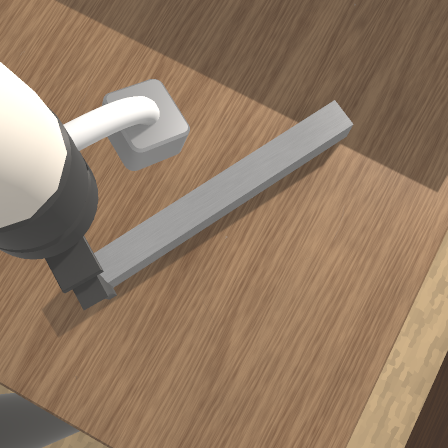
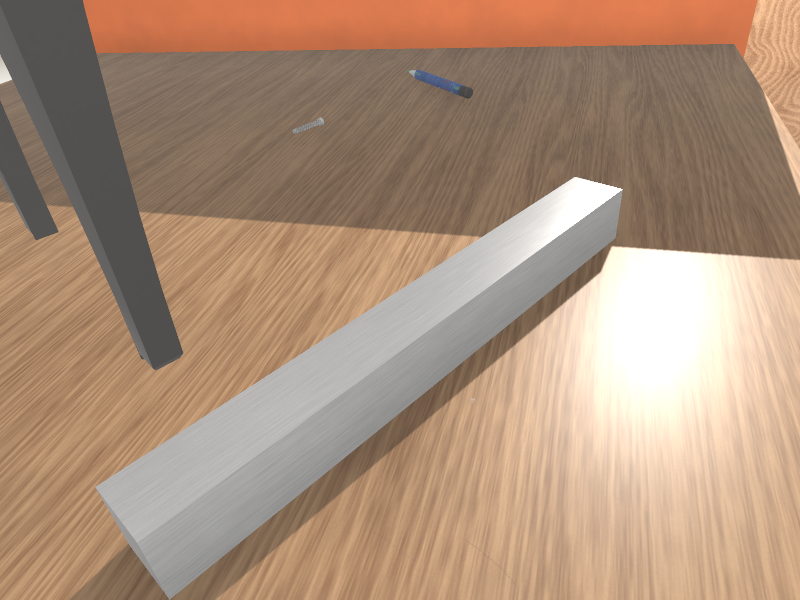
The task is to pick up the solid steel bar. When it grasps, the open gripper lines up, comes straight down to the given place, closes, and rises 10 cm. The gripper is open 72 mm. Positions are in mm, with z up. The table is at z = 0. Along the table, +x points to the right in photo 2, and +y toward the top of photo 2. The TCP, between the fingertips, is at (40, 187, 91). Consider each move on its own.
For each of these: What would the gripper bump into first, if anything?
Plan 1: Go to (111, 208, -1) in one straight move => The solid steel bar
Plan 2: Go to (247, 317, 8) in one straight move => The solid steel bar
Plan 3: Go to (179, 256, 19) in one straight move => The solid steel bar
